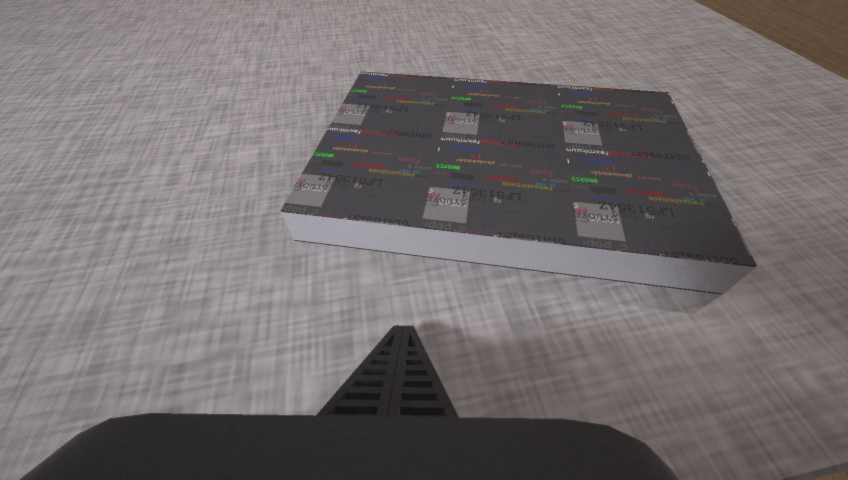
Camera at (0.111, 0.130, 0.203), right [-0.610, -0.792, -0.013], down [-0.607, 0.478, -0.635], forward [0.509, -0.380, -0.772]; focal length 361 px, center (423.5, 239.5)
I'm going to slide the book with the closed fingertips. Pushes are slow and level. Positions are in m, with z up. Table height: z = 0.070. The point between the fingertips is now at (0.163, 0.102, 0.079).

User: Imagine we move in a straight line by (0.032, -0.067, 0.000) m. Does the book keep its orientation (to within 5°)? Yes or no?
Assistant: Yes
